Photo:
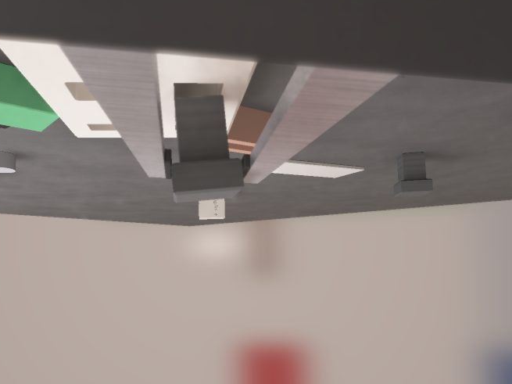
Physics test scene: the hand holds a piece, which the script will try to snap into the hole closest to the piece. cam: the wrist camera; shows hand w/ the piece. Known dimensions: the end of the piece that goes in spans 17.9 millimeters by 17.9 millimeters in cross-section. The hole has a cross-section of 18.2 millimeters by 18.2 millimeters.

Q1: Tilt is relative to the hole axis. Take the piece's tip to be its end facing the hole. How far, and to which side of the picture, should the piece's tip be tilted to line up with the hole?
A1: 4° to the right
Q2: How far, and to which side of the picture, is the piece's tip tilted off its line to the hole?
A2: 4° to the left
